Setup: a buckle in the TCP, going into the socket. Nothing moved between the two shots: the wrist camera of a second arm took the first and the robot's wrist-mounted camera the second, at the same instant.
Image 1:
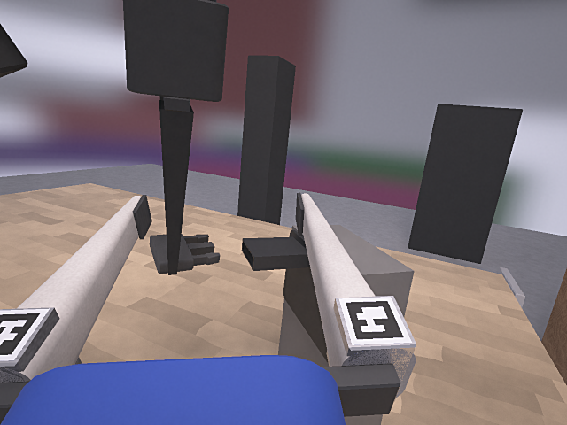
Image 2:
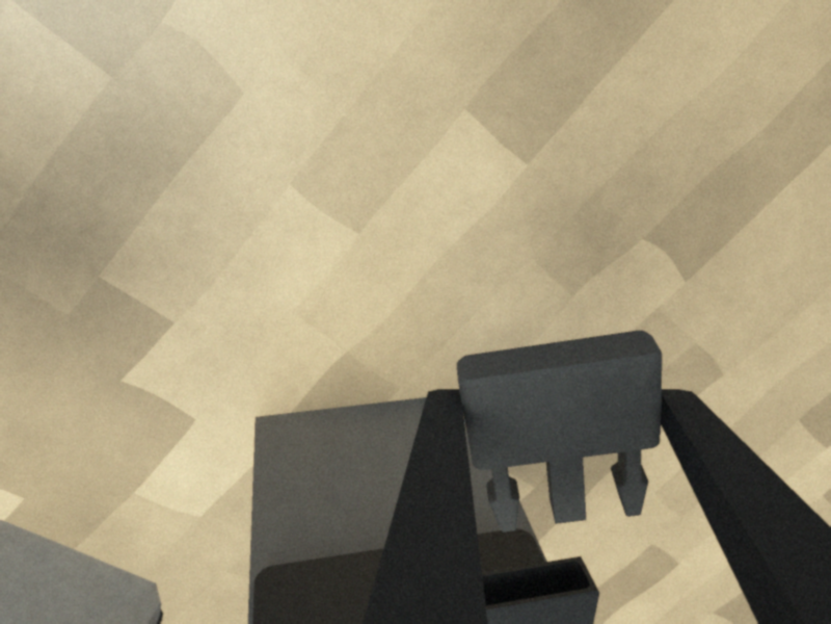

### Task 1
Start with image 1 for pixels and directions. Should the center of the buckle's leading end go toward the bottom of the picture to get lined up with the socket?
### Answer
yes
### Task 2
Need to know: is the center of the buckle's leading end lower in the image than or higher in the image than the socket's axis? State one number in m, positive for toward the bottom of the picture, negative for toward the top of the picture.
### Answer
-0.0057
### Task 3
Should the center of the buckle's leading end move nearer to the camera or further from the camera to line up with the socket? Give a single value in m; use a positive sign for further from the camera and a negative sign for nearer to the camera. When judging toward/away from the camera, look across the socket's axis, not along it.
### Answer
-0.0076
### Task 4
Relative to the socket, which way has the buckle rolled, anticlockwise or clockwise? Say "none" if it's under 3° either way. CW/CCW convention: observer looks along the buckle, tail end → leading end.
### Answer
clockwise
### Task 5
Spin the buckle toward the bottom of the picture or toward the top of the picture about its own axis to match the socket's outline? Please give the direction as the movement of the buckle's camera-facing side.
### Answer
up
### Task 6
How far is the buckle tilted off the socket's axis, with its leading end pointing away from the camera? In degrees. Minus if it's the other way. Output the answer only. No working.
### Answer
9.6
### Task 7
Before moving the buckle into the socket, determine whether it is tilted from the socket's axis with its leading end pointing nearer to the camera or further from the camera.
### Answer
further
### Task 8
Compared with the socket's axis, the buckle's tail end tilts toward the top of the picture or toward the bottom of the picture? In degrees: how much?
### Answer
down, 3.7°
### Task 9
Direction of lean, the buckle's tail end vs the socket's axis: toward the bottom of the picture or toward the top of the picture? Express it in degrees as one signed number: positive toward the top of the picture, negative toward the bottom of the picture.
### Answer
-3.7
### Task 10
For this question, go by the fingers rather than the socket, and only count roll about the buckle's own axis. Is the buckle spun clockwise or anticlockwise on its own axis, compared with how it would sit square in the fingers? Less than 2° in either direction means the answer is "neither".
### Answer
neither
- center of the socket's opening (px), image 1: (247, 253)
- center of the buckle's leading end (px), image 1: (213, 247)
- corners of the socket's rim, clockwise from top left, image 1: (242, 240), (253, 257), (253, 268), (241, 250)
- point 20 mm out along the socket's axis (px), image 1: (221, 254)
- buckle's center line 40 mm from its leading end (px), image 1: (158, 253)
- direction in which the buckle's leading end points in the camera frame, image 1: [0.86, -0.04, 0.51]
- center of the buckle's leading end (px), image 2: (567, 511)
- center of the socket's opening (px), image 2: (516, 585)
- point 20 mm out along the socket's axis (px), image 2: (523, 526)
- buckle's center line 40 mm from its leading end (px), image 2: (556, 368)
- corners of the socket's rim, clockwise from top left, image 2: (442, 582), (578, 560), (592, 587), (450, 612)
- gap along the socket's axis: 0.0252 m
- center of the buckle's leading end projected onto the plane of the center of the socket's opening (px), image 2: (555, 586)
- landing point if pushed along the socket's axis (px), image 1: (244, 246)
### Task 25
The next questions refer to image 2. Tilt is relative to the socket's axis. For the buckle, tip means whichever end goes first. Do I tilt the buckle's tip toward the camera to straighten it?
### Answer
Yes.
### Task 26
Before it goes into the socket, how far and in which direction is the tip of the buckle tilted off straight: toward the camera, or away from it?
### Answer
4.9° away from the camera
